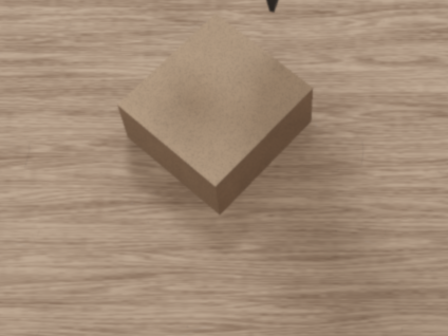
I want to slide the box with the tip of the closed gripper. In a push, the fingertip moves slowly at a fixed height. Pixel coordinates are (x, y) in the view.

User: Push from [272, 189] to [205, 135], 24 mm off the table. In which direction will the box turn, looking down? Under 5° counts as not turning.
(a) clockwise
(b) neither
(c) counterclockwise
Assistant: a
